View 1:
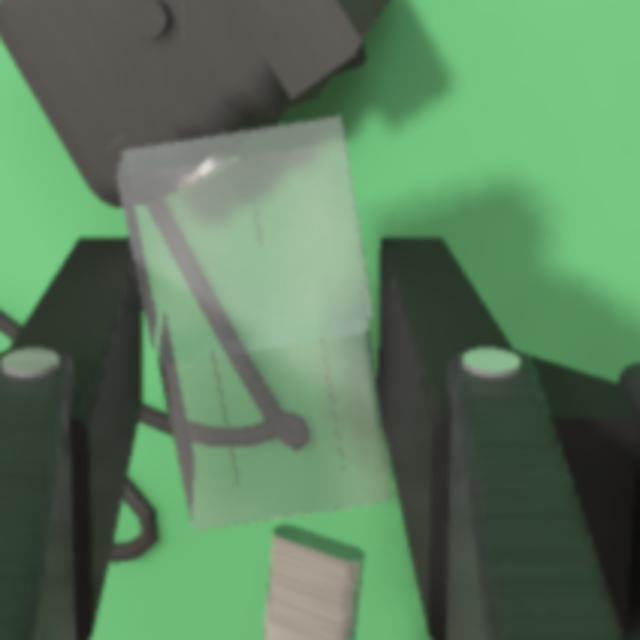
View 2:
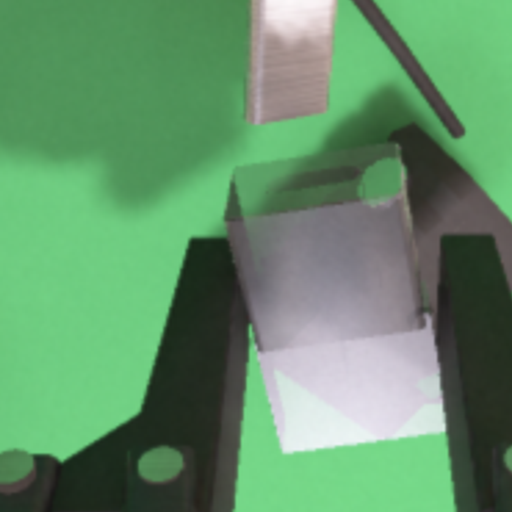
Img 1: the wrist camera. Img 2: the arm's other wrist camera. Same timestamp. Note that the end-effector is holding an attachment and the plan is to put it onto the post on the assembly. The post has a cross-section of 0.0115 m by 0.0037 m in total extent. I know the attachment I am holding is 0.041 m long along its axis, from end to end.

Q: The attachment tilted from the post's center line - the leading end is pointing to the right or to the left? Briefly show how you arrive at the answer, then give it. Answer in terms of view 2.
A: Leading end at (313, 178)
30 mm back along its center line: (352, 362)
If it were straight, that would be at (299, 352)
The difference has a component of 52.8 px to the right
At about 6.97 px/mm, that's 52.8 / 6.97 = 7.6 mm
Its rear end leans asin(7.6 / 30) = 15° that way, so its leading end points to the left
Answer: Left
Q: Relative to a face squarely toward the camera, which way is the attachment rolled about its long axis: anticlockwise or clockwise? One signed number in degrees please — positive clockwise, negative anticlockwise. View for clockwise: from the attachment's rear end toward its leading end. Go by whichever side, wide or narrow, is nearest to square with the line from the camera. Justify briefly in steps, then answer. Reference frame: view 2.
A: Across its leading end, its midline runs from (227, 192) to (400, 165)
Square to the camera, that would run from (226, 196) to (399, 160)
So it's rolled about 7° anticlockwise
Answer: -7
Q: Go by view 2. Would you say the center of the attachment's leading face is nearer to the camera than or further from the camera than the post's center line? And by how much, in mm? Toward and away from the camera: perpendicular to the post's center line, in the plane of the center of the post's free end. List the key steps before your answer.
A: View 2: leading end at (313, 178), post at (286, 112)
View 1: leading end at (291, 479), post at (318, 542)
Let g be the gap along the axis, d the offset away from view 2's camera, and s the offset to the right in view 2
s ≈ 4.1 mm
In view 2 it looks 8.4 mm out along the axis: 0.87 g - 0.49 d + 0.01 s = 8.4
In view 1 it looks 6.4 mm out along the axis: 0.87 g + 0.49 d - 0.05 s = 6.4
Solving: g = 8.6 mm, d = -1.8 mm
Answer: 1.8 mm nearer
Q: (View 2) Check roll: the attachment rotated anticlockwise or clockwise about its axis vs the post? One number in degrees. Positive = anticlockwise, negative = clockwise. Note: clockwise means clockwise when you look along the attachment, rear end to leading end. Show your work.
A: Across its leading end, its midline runs from (227, 192) to (400, 165)
Matched to the post, that would run from (233, 209) to (389, 149)
So it's rolled about 27° anticlockwise
Answer: 27
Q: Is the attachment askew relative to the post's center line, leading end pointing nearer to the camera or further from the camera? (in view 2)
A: Further
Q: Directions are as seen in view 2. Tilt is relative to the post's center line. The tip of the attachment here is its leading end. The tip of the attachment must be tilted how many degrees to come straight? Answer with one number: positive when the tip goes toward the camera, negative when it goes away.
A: +5°
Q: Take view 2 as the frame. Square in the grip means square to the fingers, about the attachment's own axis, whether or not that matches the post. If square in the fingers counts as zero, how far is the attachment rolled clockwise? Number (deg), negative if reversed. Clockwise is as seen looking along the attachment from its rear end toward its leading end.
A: 0
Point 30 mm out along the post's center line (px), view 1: (344, 300)
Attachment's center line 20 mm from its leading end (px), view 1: (263, 323)
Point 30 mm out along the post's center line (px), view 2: (274, 297)
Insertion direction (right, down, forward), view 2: [0.08, -0.84, -0.54]
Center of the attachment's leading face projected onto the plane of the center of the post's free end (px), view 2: (318, 121)
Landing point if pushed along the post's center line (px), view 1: (284, 547)
